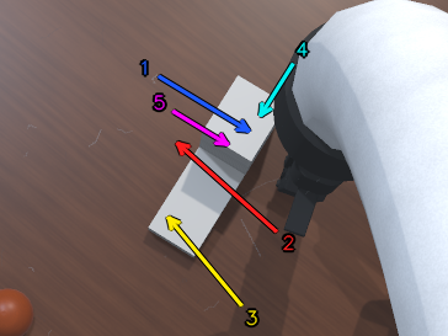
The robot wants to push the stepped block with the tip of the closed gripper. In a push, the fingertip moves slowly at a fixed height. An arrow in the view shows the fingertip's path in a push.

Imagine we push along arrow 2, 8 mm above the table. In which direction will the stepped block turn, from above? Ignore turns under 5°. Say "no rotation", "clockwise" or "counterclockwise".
clockwise
